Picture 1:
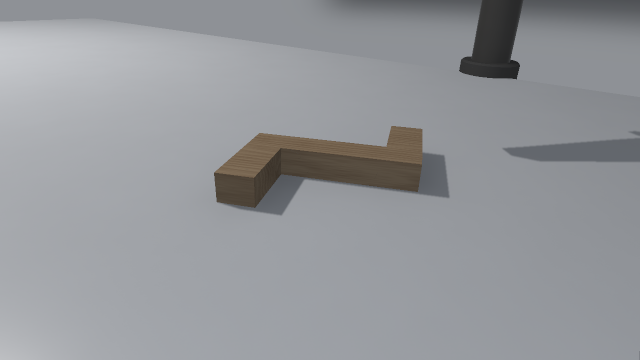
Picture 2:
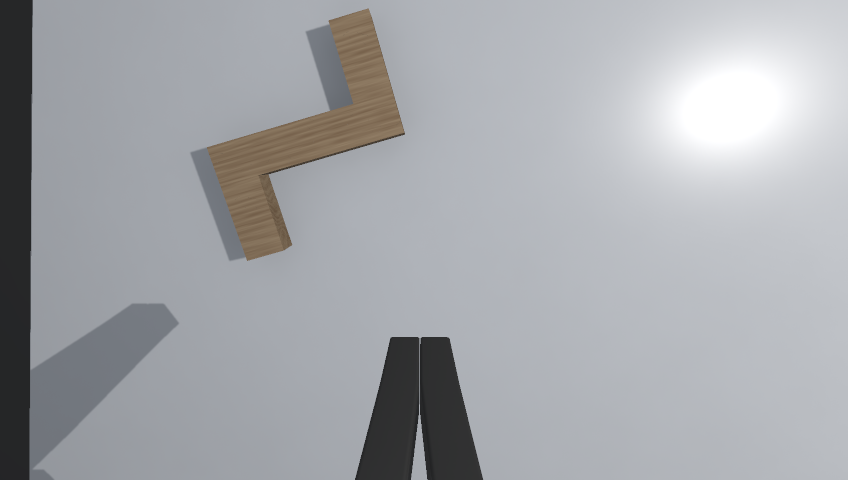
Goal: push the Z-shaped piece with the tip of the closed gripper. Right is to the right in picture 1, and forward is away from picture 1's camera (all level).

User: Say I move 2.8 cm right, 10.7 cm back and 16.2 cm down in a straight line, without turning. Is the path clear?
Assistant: No.
